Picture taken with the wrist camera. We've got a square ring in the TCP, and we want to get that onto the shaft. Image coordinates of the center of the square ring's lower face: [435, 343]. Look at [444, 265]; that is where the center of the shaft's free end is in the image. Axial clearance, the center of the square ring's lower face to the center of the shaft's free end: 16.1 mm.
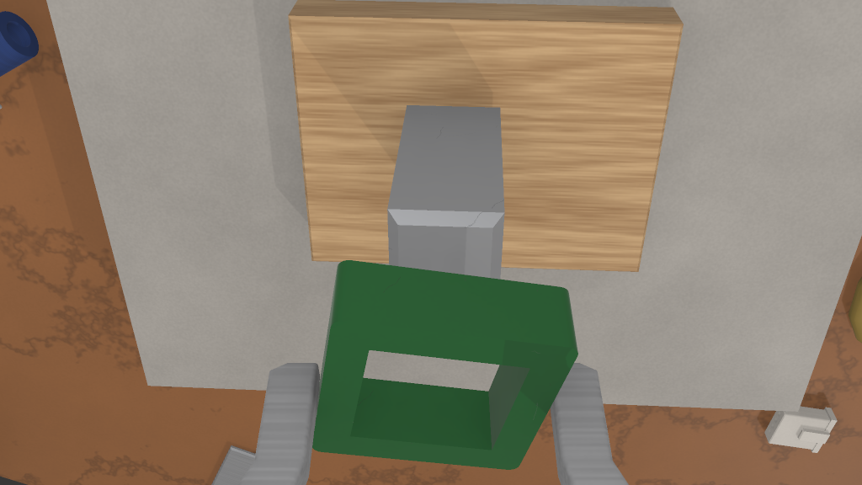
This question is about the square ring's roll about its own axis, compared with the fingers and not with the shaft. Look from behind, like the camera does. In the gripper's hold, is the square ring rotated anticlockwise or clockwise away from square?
It's rotated clockwise by 11 degrees.
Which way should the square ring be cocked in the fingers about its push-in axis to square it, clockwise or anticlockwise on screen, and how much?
anticlockwise, 11°
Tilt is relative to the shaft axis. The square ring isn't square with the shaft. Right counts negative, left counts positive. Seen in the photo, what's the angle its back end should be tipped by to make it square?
3°
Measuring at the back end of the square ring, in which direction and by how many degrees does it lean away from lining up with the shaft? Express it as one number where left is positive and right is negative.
-3°
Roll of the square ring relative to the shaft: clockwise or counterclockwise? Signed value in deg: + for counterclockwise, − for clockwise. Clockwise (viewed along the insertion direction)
-11
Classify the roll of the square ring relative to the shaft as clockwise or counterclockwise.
Clockwise
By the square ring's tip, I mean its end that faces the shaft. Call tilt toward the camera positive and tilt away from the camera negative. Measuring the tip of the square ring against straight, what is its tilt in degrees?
+12°
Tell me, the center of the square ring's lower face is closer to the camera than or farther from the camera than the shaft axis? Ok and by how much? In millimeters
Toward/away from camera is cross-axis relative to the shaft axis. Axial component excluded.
5 mm farther
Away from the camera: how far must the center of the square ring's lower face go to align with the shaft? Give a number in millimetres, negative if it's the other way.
-5
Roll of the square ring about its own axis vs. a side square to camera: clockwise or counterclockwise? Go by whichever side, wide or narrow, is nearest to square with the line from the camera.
Clockwise
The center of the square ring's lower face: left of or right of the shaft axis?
Left
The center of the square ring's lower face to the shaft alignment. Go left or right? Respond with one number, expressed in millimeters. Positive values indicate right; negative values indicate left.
1
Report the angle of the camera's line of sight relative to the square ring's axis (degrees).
53
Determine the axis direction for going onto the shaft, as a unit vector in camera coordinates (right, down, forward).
[0.05, -0.56, 0.83]
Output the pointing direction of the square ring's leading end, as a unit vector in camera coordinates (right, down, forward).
[0.00, -0.72, 0.69]
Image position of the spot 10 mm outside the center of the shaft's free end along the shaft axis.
[442, 298]
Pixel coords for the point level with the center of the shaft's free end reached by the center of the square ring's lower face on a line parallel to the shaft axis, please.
[439, 286]
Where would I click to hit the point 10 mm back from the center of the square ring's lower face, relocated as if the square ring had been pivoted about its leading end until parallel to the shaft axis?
[432, 385]
